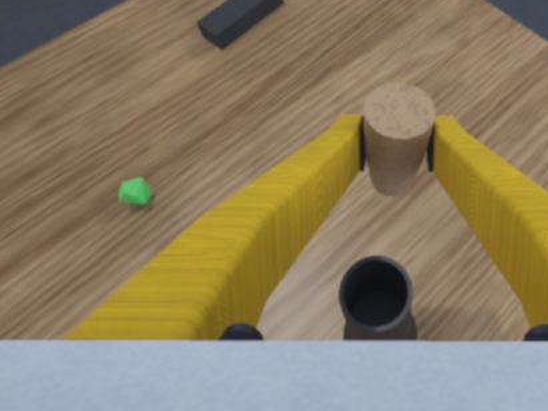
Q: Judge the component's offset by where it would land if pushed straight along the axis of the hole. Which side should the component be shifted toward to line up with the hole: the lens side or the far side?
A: the lens side

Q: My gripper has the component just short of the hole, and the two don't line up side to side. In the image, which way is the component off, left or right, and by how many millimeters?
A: Right, 7.3 mm

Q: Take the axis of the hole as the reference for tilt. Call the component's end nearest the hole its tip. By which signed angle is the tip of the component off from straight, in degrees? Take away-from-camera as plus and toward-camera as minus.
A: -5°

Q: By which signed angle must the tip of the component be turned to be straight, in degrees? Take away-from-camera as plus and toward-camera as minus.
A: +5°

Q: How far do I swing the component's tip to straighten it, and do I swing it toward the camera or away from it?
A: 5°, away from the camera

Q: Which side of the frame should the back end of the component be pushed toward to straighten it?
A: Left
